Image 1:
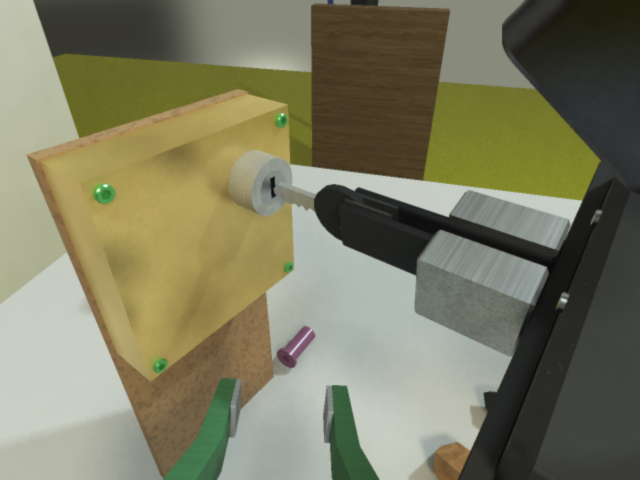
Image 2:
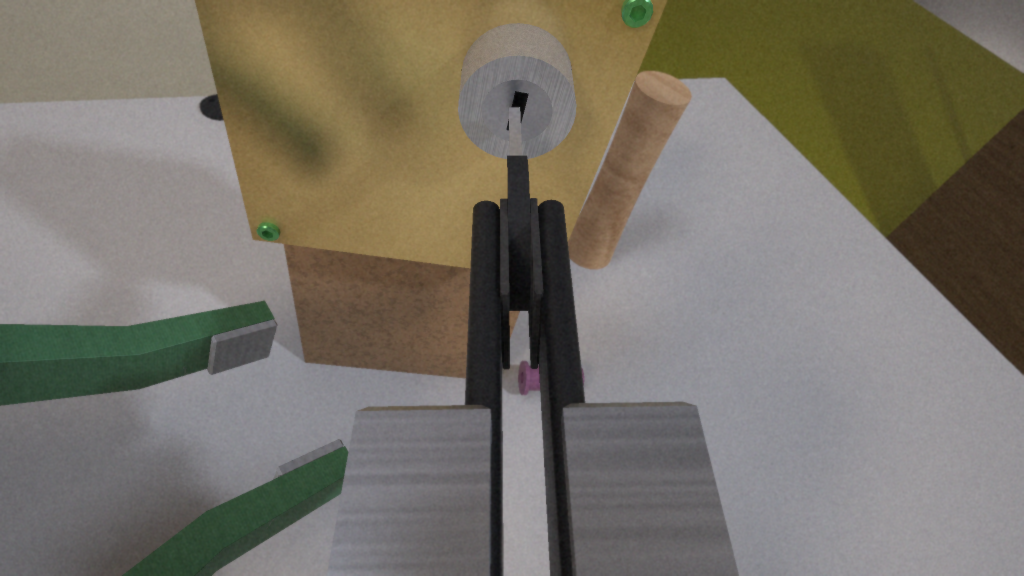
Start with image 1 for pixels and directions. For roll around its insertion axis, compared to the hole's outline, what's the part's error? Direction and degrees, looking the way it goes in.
Counterclockwise 12°
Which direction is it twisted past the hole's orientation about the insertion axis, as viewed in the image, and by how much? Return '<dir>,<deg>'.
counterclockwise,12
